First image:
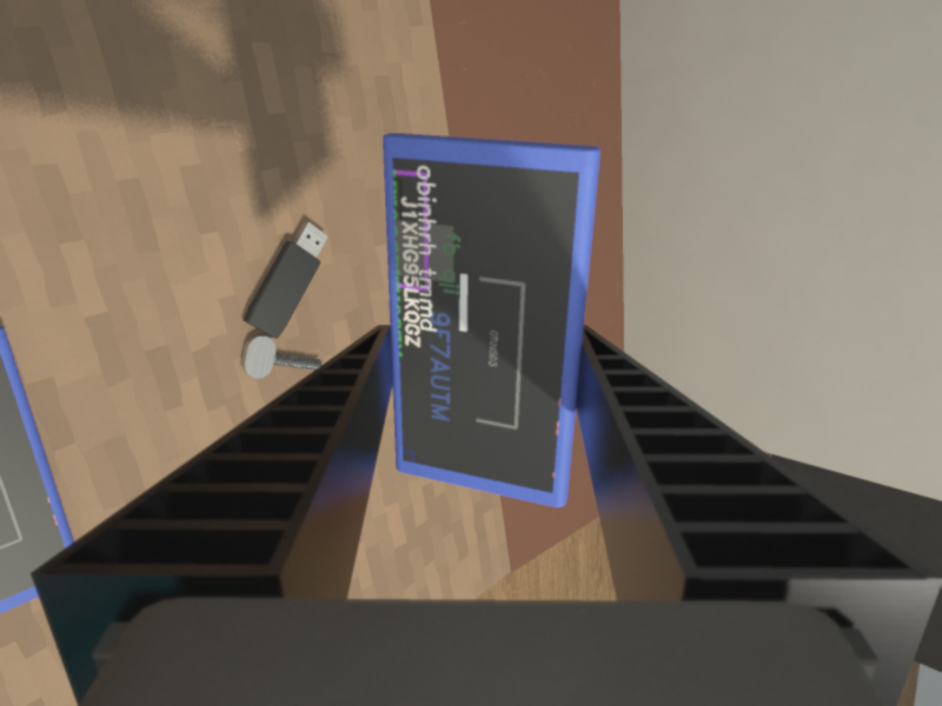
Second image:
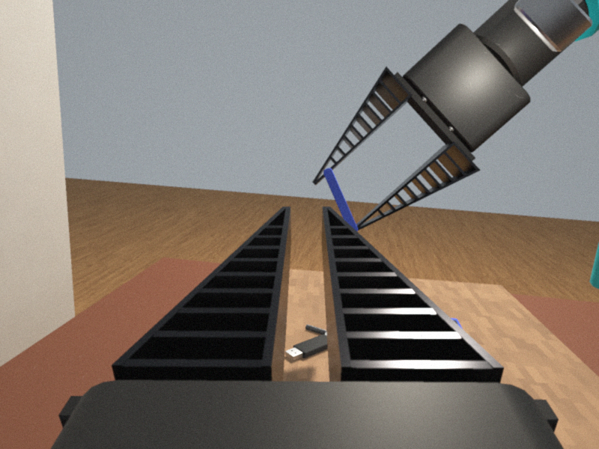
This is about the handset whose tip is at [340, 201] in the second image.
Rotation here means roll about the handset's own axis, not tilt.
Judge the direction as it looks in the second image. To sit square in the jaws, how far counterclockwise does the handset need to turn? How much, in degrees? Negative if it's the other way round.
18.3
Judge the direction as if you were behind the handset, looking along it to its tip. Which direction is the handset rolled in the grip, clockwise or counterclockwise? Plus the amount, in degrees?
Counterclockwise, 18.3°
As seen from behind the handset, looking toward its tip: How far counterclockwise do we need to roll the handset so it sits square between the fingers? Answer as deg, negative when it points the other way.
-18.3
